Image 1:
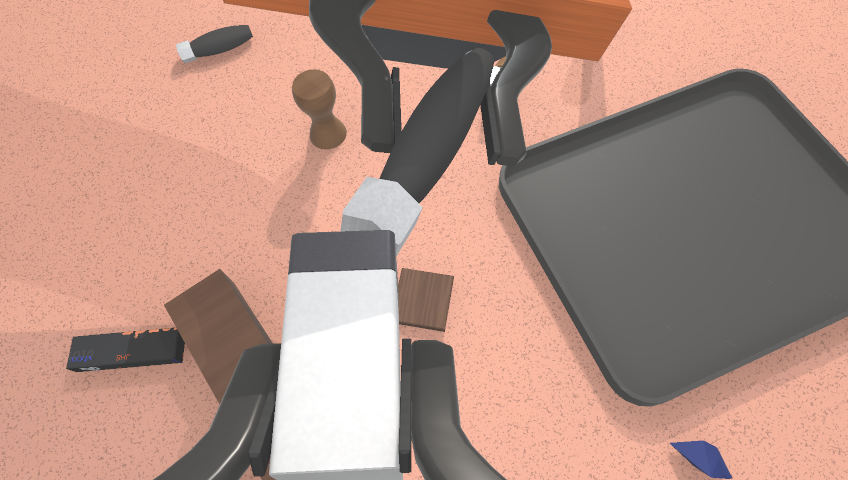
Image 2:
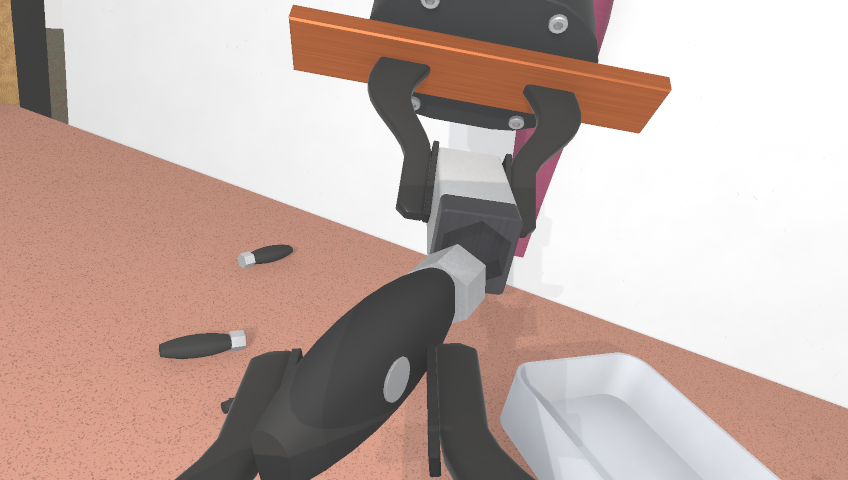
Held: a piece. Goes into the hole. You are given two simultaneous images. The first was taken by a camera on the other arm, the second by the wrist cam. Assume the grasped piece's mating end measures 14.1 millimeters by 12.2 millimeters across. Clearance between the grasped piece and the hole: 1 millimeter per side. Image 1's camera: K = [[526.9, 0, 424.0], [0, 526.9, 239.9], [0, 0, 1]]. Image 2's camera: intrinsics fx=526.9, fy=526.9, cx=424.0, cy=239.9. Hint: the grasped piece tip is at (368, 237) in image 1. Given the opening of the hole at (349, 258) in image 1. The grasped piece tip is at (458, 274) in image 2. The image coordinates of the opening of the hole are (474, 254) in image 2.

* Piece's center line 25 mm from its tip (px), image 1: (426, 147)
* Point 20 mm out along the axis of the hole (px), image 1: (351, 171)
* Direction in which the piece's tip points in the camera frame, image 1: [-0.44, 0.76, -0.48]
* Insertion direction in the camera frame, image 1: [0.05, 0.85, -0.52]
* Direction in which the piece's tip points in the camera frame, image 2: [0.47, -0.37, 0.80]
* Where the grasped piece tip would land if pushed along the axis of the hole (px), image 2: (457, 260)
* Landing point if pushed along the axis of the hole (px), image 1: (368, 263)
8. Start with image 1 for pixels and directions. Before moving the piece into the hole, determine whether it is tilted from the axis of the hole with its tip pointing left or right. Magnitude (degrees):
29 deg left
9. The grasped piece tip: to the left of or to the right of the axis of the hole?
Right
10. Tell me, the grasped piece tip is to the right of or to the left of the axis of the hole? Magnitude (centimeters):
0.34 cm right
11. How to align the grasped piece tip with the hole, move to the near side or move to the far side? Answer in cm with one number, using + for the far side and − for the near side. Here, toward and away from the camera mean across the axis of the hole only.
-0.15
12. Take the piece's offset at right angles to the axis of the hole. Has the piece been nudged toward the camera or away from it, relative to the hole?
Away from it
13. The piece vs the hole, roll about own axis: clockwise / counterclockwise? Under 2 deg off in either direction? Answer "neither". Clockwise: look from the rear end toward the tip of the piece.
Counterclockwise
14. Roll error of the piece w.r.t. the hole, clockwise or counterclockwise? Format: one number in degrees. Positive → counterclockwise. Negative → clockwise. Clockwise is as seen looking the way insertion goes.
12
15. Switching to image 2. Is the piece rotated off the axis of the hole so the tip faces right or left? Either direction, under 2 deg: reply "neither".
Right
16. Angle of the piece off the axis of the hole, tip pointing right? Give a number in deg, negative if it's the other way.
27
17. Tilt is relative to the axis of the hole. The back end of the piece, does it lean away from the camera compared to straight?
No
